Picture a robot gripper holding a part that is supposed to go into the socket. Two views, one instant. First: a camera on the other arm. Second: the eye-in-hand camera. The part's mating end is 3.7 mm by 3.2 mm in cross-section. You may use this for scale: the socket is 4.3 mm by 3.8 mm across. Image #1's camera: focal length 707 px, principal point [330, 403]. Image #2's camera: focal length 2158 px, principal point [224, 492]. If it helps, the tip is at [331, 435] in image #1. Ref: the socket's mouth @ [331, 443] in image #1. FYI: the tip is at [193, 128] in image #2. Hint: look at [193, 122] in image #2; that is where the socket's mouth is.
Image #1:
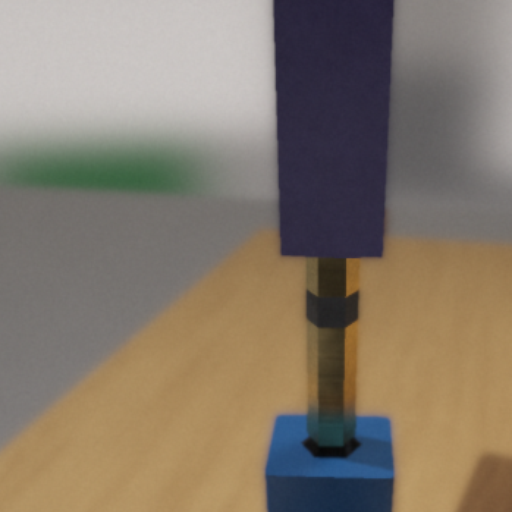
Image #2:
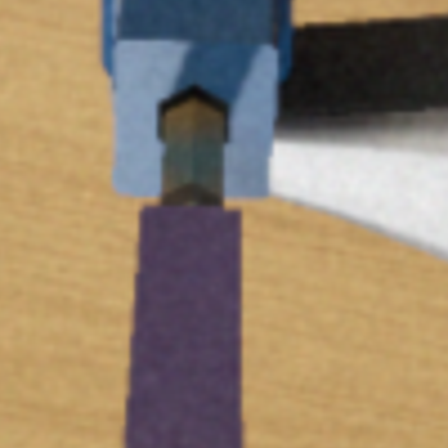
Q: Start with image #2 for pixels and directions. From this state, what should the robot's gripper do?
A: It's lined up and straight, so slide it straight in.
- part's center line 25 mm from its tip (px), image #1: [334, 74]
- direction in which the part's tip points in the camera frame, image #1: [-0.01, 0.87, 0.49]
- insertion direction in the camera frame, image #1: [0.00, 0.87, 0.49]
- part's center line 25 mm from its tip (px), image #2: [185, 379]
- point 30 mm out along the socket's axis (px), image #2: [183, 433]
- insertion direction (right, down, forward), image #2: [0.00, -0.60, 0.80]
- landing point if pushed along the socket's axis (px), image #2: [194, 122]
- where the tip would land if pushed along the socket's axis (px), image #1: [331, 443]
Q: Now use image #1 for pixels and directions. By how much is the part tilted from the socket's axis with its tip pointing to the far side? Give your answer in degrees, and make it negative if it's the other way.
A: 0
